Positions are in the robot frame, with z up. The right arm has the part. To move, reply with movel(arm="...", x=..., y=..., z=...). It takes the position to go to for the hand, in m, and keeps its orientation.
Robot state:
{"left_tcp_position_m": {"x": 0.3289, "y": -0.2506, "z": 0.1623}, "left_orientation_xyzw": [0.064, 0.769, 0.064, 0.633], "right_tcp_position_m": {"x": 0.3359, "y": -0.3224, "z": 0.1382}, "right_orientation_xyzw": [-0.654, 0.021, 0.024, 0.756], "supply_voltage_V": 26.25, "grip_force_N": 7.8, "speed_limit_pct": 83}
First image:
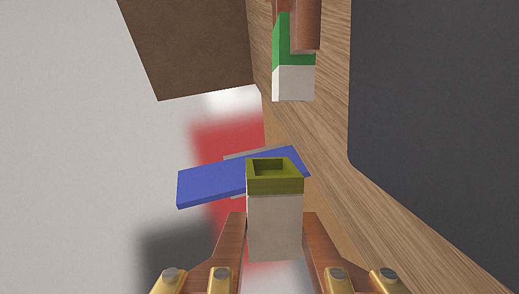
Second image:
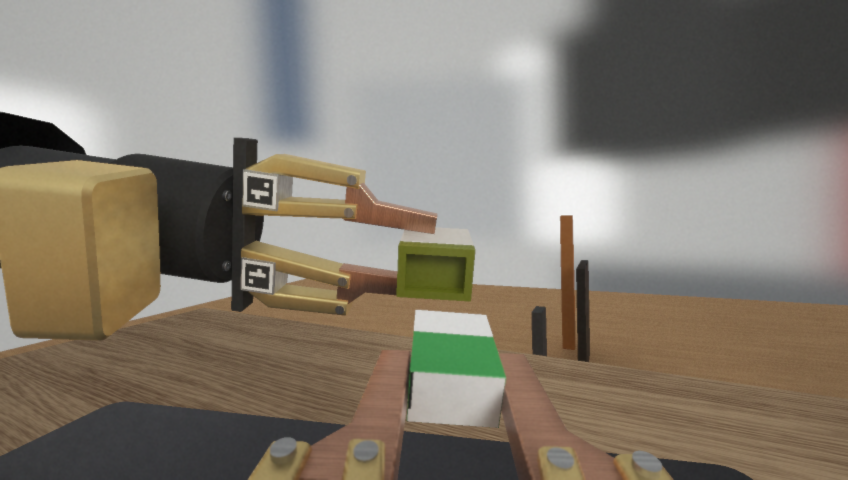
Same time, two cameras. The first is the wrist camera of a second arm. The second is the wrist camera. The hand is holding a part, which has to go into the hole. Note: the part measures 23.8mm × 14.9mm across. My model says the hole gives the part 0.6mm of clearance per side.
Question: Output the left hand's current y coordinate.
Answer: -0.2506
